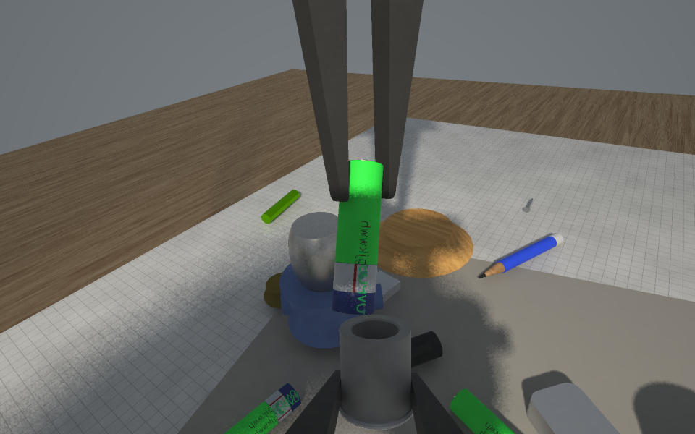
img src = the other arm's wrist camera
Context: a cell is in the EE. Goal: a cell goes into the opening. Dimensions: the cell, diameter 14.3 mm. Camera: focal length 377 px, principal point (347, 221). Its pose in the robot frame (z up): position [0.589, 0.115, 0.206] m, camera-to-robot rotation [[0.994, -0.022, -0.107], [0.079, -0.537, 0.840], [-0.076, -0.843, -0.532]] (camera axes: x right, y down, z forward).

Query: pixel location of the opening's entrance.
(374, 328)
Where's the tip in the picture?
(352, 311)
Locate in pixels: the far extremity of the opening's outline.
(374, 319)
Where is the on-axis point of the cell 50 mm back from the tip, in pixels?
(362, 164)
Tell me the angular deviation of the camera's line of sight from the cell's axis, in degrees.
81°
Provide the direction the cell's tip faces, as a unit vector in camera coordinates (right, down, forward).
[-0.07, 1.00, -0.07]
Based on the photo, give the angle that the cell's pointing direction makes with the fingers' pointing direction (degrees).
13°
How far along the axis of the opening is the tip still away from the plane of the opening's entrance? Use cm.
0.81 cm
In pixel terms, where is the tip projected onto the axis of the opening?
(374, 305)
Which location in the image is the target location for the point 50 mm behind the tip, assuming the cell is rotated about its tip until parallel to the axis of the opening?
(349, 160)
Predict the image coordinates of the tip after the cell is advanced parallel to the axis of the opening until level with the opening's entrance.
(353, 334)
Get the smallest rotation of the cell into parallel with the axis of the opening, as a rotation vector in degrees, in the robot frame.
[12, -4, 2]
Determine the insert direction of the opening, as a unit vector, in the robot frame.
[-0.01, -0.42, -0.91]
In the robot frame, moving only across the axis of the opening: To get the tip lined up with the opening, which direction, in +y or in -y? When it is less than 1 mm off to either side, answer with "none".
+y
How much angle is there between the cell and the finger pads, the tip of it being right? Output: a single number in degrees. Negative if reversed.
-10
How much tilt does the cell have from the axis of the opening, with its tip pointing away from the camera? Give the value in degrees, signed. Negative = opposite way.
-12
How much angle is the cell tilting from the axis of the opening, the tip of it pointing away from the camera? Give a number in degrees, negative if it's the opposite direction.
-12
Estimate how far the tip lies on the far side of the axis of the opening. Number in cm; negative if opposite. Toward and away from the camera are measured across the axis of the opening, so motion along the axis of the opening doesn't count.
-0.50
